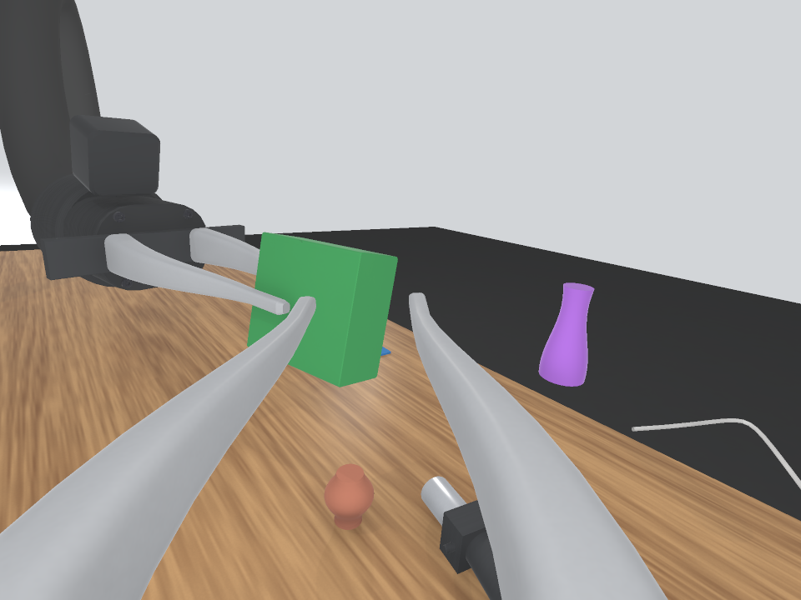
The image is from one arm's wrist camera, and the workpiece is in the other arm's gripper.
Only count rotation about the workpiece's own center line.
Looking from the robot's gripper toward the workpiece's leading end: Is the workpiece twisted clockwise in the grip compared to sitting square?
no
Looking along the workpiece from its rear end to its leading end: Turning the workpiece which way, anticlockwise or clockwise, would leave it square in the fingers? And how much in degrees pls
11.3° clockwise
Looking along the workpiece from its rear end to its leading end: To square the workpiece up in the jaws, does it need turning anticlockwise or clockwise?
clockwise
